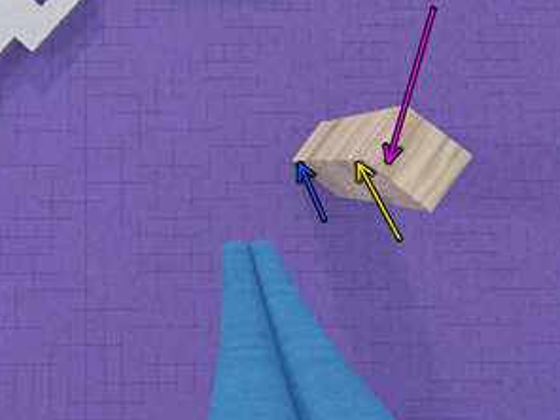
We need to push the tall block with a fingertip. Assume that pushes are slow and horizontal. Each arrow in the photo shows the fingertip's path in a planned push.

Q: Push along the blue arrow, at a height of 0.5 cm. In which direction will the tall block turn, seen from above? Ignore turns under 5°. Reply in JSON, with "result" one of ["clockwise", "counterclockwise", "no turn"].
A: {"result": "clockwise"}
